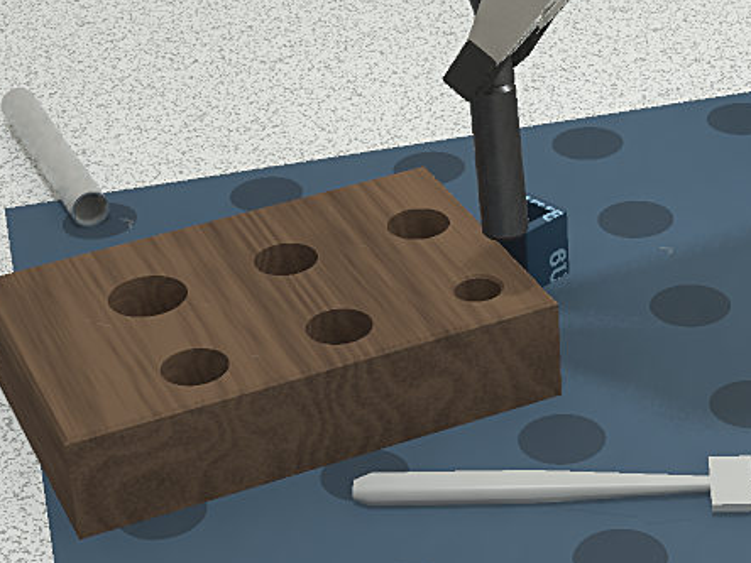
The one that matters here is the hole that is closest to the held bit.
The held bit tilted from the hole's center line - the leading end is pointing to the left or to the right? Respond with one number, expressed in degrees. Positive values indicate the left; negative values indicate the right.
-2
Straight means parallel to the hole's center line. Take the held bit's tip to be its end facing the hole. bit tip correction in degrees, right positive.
-2
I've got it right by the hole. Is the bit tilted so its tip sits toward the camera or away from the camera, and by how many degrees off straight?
Tip toward the camera, 10°
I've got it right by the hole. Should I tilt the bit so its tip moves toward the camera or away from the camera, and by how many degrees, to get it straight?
Tip away from the camera, 10°
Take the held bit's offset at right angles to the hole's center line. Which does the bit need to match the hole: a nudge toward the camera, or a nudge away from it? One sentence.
It needs a nudge away from the camera.
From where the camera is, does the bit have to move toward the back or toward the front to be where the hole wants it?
back
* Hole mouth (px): (477, 287)
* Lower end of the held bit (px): (505, 234)
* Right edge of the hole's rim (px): (500, 286)
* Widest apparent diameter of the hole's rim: 47 px
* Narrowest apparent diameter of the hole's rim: 24 px
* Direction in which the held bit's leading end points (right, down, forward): [0.09, 0.95, 0.30]
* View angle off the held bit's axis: 70 deg
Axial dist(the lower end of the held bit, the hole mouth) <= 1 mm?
No
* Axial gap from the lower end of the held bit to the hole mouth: 16.9 mm
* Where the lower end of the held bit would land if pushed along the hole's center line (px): (509, 295)
